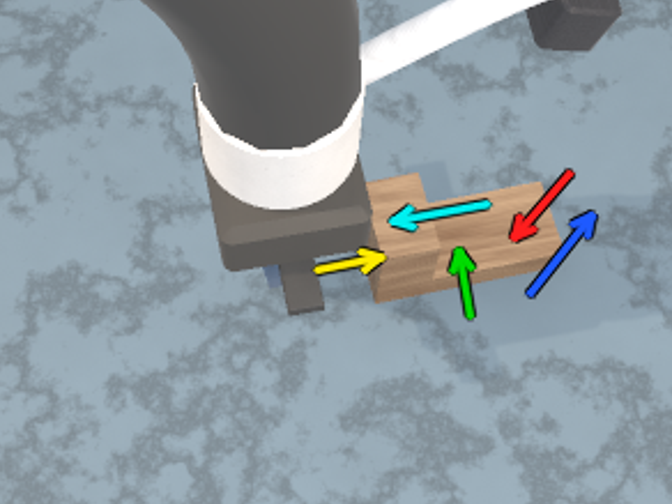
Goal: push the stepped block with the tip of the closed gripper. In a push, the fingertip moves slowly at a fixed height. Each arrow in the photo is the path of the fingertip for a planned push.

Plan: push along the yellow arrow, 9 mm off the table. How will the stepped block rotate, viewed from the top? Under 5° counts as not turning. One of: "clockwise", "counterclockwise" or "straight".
straight
